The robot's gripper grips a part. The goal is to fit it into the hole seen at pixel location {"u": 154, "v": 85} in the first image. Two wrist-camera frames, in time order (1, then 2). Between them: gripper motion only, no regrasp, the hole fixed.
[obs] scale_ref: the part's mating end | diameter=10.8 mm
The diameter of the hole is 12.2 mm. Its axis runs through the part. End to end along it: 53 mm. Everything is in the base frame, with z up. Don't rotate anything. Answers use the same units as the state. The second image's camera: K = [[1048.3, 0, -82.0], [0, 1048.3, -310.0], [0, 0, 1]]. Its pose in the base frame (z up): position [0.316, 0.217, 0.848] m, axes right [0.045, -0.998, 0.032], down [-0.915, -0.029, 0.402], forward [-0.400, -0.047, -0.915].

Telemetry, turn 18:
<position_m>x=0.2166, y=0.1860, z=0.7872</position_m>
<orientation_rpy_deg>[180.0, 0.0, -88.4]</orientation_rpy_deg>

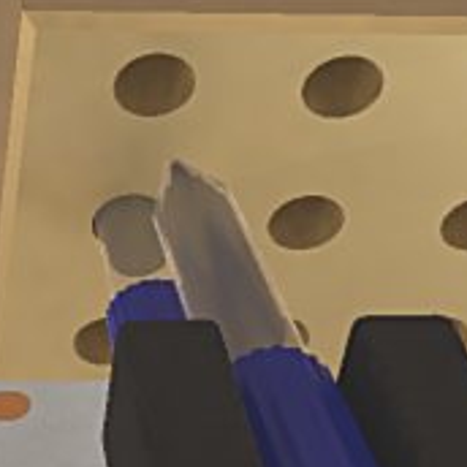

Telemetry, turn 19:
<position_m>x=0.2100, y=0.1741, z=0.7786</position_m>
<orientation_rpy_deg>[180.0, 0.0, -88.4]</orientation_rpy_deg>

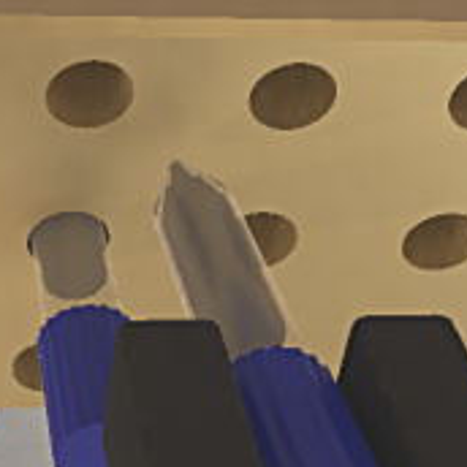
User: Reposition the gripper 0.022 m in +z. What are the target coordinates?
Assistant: x=0.2100, y=0.1741, z=0.8006

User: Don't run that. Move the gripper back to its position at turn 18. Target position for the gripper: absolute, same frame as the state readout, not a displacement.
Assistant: x=0.2166, y=0.1860, z=0.7872
